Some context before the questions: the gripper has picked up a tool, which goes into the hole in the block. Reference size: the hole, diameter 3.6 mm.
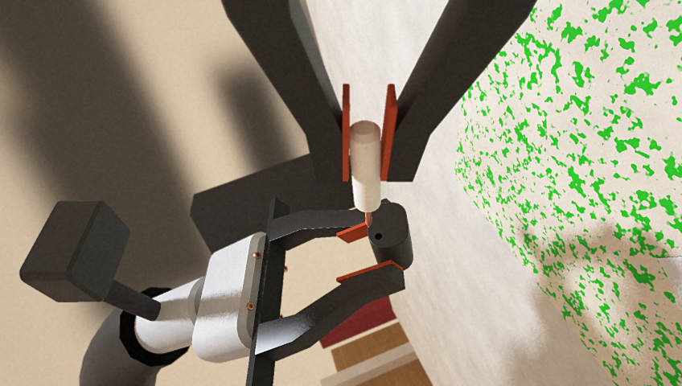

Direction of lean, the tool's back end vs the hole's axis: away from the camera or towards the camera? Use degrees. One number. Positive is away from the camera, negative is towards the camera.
-2.1
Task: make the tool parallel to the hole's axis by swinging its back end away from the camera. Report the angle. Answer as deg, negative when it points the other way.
2.1
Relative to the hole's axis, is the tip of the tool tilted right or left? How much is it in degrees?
left, 8.3°
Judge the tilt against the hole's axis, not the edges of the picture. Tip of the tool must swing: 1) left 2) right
2
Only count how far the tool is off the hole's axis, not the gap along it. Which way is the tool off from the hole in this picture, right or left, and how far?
Left, 2.9 mm
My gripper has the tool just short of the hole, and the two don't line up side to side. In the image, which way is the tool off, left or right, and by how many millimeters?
Left, 2.9 mm
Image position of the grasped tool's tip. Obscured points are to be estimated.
(369, 227)
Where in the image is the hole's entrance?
(378, 236)
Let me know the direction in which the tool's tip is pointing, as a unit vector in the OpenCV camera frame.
[0.08, 0.59, 0.80]
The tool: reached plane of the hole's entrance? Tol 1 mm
no
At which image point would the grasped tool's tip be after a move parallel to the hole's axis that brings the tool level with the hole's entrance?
(372, 237)
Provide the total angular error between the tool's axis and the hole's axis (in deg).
8.6°
